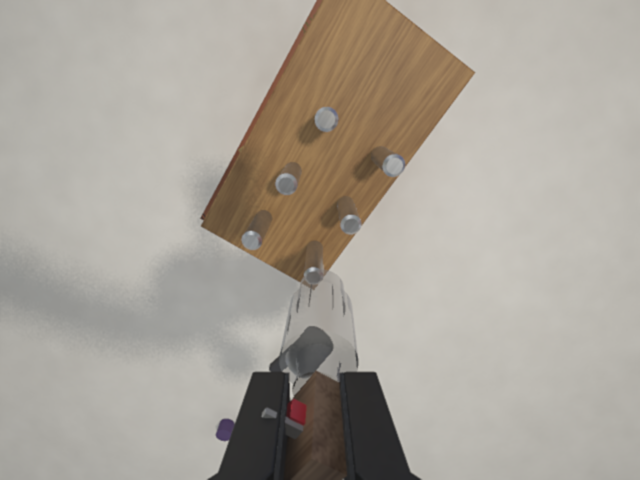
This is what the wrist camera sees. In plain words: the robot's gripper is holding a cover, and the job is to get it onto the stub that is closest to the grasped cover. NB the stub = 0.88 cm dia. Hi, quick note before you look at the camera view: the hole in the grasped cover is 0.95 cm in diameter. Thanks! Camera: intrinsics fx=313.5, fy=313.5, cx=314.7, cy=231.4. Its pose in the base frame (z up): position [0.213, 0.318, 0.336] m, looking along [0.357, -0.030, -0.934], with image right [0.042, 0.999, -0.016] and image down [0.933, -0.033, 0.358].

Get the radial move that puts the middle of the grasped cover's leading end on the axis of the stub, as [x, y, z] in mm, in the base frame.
[0.1, -3.6, 0.0]
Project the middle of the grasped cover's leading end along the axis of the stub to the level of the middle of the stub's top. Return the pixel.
[321, 277]
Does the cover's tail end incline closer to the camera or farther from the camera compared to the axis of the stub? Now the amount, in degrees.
Farther, 0.6 deg
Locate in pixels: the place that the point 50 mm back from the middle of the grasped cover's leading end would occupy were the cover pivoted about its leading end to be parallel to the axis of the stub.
[322, 387]
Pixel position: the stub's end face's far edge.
[313, 283]
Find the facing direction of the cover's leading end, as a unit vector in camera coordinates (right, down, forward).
[0.04, -0.37, 0.93]
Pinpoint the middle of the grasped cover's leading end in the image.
[321, 288]
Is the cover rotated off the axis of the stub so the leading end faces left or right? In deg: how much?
Right, 1.5 deg
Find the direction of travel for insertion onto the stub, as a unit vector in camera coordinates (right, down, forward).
[0.02, -0.36, 0.93]
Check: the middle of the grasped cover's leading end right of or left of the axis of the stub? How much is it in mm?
Right, 3.6 mm
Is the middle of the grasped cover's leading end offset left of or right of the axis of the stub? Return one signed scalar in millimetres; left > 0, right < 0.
-3.6
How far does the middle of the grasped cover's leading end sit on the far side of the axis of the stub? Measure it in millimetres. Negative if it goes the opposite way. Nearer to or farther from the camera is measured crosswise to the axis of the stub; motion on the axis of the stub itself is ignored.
-0.3
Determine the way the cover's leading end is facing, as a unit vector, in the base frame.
[-0.01, 0.03, -1.00]
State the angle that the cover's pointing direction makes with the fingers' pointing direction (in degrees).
2.7 deg
